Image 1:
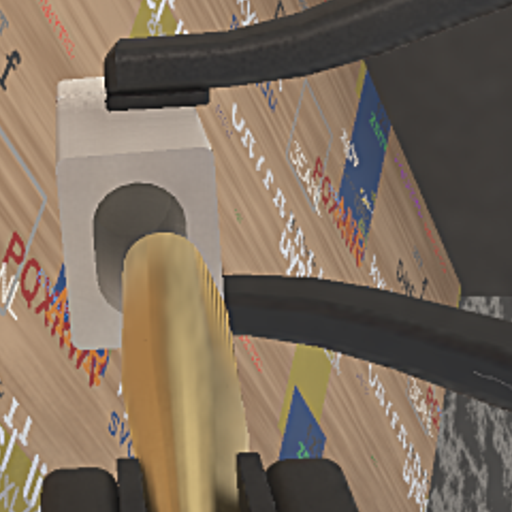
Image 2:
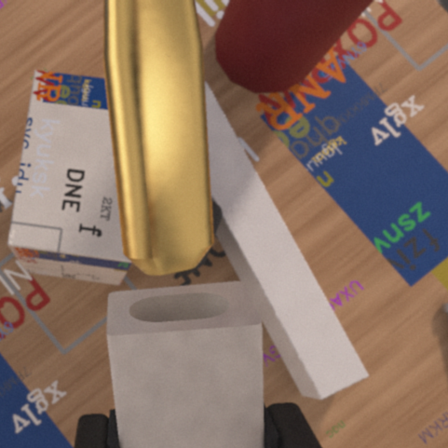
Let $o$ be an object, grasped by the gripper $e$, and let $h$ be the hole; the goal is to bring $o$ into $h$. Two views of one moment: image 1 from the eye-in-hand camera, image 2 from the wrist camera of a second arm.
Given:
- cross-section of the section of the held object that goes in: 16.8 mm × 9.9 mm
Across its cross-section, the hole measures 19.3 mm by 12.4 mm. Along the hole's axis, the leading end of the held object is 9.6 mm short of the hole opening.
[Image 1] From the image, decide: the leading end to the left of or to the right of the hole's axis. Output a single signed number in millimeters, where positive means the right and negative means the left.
3.4
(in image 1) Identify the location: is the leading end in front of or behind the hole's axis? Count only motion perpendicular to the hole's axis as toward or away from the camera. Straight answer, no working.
Behind
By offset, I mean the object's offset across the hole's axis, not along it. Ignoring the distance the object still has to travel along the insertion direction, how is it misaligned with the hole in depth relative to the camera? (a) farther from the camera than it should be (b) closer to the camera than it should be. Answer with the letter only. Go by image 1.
a
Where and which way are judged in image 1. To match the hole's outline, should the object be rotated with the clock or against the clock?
with
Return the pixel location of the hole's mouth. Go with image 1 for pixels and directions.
[141, 251]
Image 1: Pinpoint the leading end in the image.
[174, 282]
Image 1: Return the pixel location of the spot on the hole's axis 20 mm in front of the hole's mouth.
[150, 305]
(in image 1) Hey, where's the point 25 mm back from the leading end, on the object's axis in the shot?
[180, 362]
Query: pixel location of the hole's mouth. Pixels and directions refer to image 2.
[178, 306]
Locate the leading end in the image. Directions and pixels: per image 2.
[170, 267]
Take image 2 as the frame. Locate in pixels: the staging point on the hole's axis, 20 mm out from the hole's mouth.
[171, 207]
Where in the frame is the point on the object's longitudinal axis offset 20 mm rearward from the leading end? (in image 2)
[161, 158]
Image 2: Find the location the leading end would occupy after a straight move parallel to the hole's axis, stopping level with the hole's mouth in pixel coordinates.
[173, 315]
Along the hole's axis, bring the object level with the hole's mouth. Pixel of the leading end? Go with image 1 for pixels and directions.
[169, 257]
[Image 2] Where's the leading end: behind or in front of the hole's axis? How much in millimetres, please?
3.6 mm in front
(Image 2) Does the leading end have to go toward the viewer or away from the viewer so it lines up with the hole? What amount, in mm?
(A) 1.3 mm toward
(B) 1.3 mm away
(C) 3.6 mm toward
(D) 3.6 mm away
D
